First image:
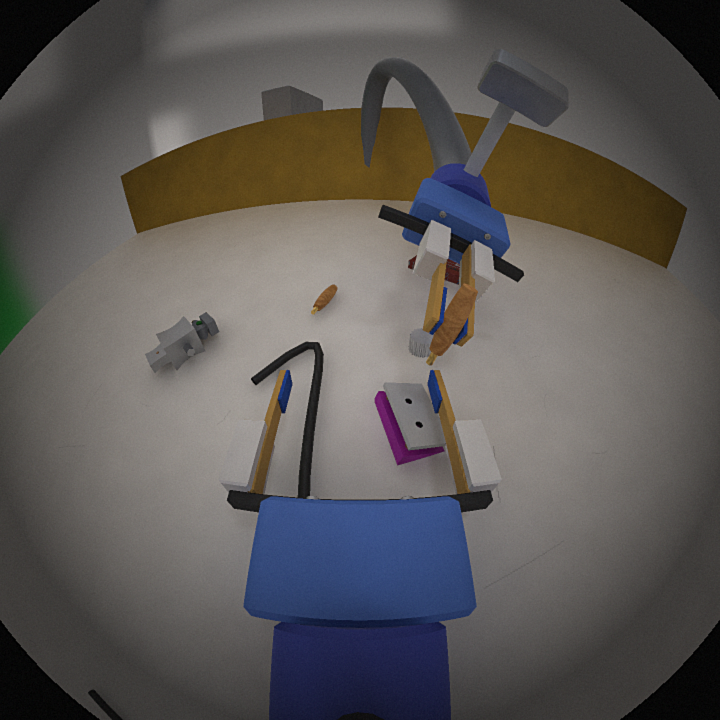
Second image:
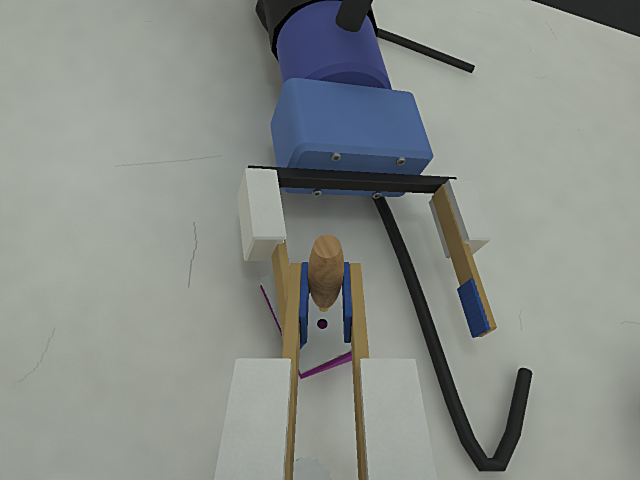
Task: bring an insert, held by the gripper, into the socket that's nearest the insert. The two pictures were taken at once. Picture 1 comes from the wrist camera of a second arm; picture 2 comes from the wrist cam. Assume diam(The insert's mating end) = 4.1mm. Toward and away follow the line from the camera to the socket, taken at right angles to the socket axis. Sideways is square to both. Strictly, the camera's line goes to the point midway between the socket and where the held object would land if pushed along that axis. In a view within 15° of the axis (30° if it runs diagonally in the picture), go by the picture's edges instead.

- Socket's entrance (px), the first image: (408, 401)
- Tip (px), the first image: (429, 363)
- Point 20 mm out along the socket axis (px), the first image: (423, 377)
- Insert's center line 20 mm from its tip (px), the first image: (445, 334)
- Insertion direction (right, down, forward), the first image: [-0.31, 0.74, 0.60]
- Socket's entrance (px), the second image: (322, 323)
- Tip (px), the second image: (323, 307)
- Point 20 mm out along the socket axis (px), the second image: (322, 307)
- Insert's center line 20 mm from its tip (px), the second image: (325, 285)
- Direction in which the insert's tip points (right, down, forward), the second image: [-0.03, 0.48, 0.87]
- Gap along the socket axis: 28 mm
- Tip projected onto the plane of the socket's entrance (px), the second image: (323, 330)
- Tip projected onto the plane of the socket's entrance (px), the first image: (407, 397)
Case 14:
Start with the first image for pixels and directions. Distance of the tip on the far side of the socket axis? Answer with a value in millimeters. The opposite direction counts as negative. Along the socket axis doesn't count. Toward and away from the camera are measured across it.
3
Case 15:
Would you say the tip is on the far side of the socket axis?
Yes
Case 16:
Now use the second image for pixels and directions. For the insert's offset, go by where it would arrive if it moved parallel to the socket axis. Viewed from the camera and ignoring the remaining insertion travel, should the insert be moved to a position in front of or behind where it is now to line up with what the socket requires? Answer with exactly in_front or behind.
behind
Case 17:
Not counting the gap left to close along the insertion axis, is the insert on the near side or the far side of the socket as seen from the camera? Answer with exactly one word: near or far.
near
